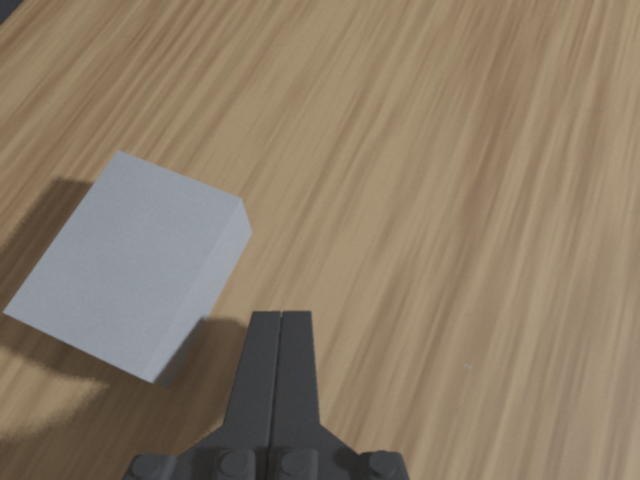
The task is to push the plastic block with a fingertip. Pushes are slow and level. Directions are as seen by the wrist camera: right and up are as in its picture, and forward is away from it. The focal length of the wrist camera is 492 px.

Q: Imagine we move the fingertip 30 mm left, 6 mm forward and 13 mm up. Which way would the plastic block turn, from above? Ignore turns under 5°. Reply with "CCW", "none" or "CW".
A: none

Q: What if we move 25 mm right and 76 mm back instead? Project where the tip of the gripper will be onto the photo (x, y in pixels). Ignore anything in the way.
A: (462, 470)

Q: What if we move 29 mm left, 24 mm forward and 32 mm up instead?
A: (195, 213)

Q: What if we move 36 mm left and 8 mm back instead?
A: (133, 339)
